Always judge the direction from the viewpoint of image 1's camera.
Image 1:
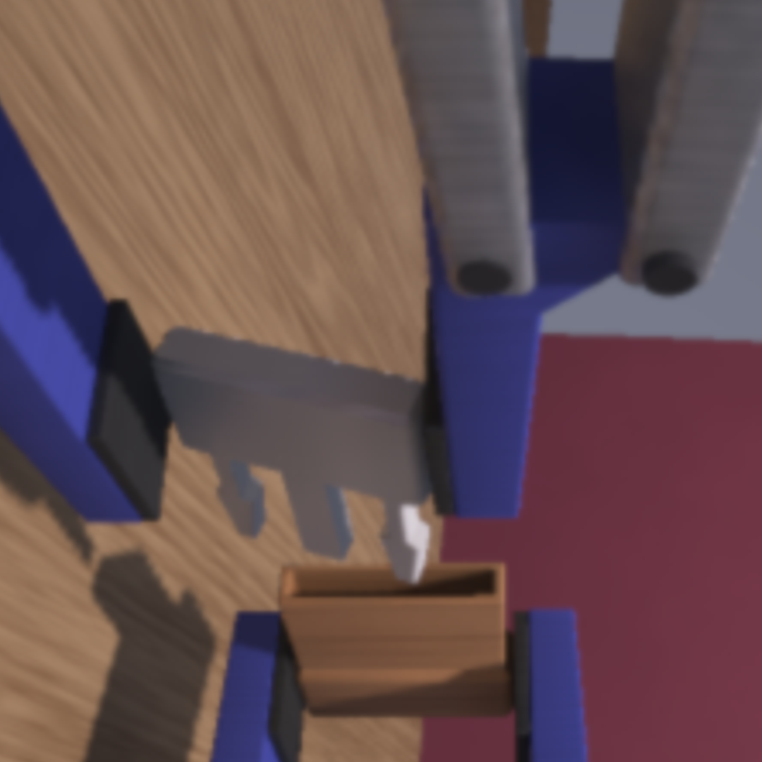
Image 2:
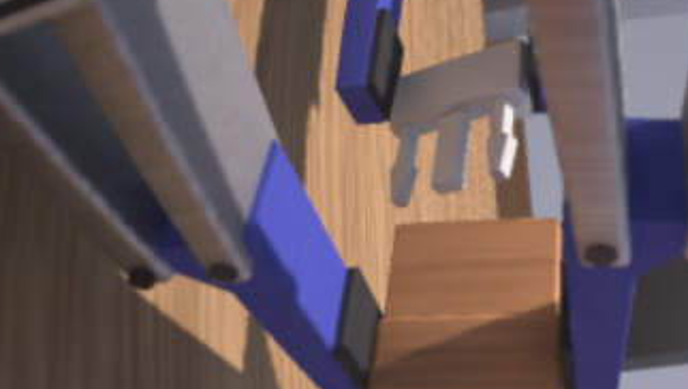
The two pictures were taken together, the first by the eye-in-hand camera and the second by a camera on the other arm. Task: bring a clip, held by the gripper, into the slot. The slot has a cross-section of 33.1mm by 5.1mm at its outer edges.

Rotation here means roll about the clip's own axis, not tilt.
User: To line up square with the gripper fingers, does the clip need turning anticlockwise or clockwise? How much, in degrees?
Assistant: 18° anticlockwise
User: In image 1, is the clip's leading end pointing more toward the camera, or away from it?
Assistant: away
